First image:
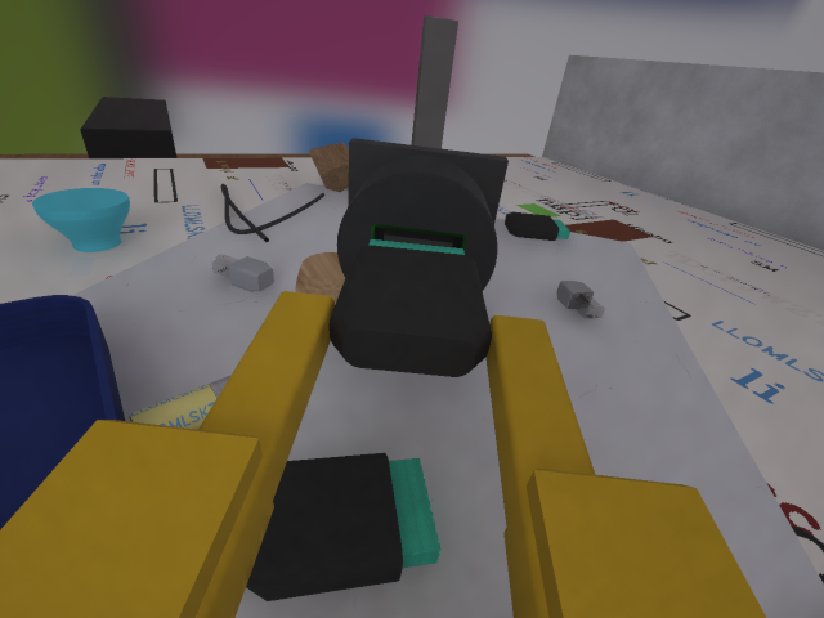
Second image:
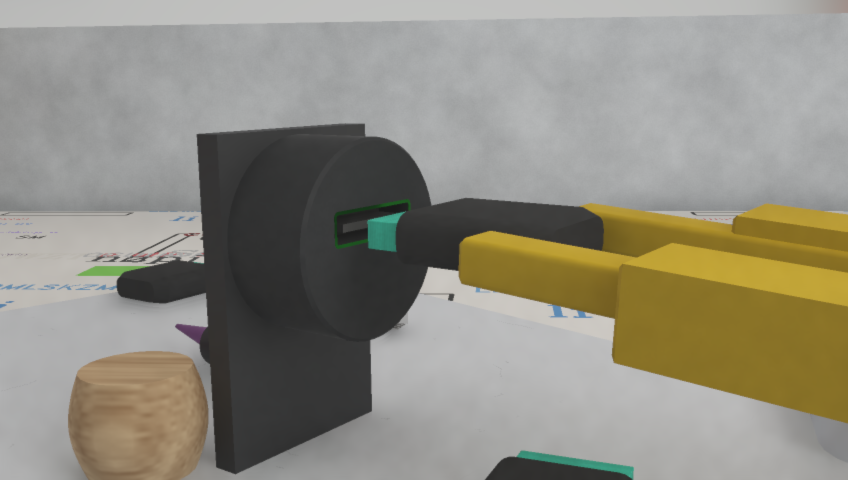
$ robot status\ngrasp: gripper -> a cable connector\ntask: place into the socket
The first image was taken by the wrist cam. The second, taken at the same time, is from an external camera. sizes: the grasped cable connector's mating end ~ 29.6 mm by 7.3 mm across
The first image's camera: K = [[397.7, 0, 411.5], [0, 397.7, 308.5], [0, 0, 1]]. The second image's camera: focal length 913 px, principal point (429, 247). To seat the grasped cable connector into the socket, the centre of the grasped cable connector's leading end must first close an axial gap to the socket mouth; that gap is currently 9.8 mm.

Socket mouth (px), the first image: (417, 242)
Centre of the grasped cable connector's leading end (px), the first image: (416, 254)
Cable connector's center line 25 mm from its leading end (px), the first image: (413, 293)
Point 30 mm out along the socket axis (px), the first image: (412, 284)
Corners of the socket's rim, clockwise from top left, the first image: (374, 226), (463, 237), (459, 258), (373, 248)
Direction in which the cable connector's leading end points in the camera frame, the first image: [0.04, -0.53, 0.85]
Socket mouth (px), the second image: (374, 222)
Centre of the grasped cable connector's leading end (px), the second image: (402, 225)
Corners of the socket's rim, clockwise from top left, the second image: (336, 215), (408, 202), (408, 229), (337, 245)
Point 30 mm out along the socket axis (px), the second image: (466, 232)
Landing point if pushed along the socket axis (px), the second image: (374, 222)
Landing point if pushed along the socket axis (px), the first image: (417, 242)
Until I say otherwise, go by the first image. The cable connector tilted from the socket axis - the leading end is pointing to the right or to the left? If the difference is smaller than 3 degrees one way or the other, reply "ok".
ok
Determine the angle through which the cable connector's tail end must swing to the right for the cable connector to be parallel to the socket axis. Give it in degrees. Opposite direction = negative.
-1
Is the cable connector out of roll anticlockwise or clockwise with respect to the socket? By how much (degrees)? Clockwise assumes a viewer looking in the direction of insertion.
Anticlockwise, 1 degree
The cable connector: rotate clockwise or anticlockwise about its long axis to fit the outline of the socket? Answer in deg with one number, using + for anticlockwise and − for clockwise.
-1
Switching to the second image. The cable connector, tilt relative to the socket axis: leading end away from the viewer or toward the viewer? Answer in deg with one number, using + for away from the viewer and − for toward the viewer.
-1
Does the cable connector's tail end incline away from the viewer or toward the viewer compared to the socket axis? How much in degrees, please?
Away, 1 degree
